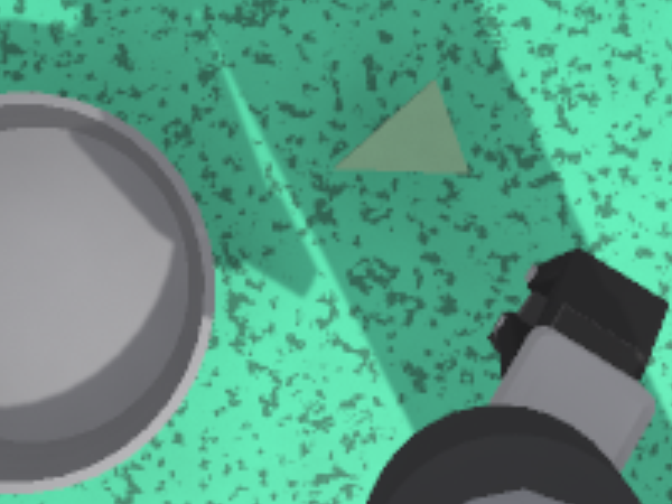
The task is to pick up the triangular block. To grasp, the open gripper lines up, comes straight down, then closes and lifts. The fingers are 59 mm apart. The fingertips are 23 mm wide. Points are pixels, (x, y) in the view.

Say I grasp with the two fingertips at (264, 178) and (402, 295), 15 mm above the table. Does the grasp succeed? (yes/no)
no
